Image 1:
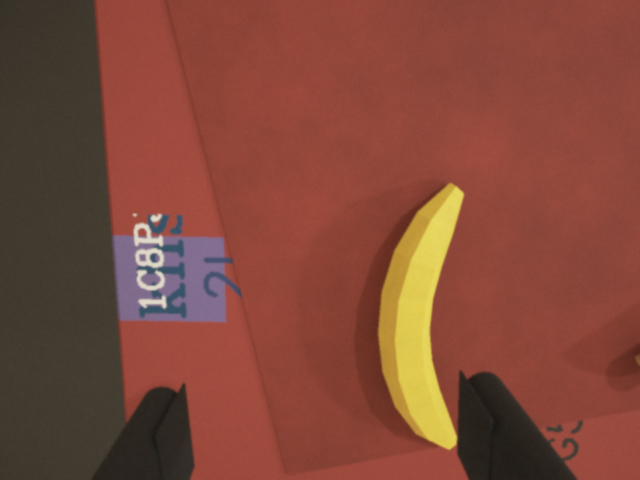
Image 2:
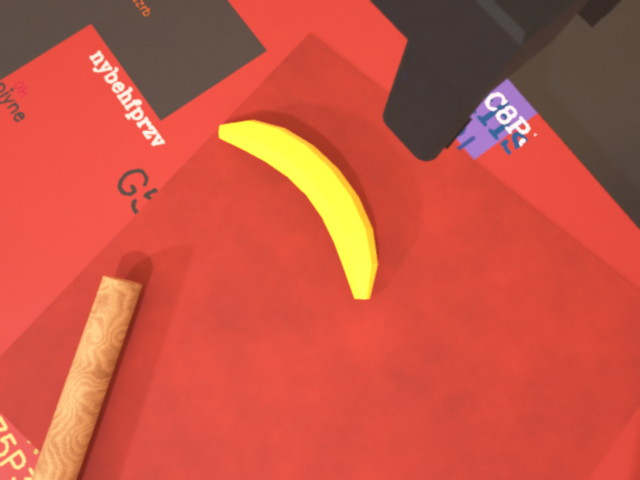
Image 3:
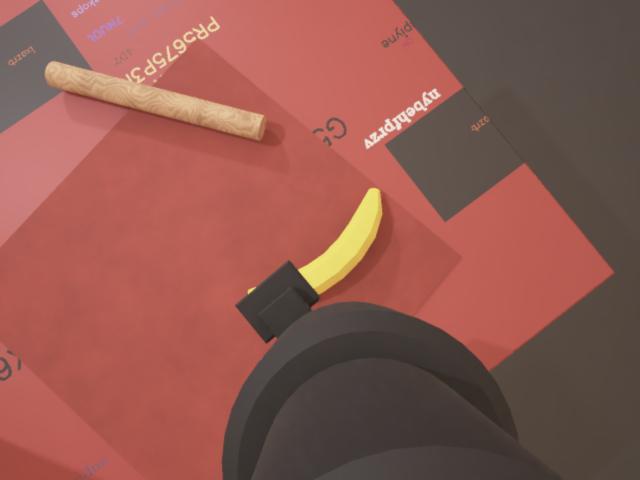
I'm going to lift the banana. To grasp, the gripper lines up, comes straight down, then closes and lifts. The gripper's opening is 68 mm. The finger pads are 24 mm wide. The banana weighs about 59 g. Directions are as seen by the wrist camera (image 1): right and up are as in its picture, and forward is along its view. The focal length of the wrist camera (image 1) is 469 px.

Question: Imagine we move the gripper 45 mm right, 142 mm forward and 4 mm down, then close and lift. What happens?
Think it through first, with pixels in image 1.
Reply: Open fingertips: (340, 332) and (462, 326)
Their height above the table: 8 mm
Way in: clear.
The fingers overlap it by 16 mm from their tips.
Width at the pads: 28 mm
Once gripped, the pads press on it head-on.
Weight: about 59 g
Center of mass: (416, 330), 7 mm horizontally from the middle of where it's gripped
The pads can hold that.
Answer: It's held firmly, and lifts cleanly.
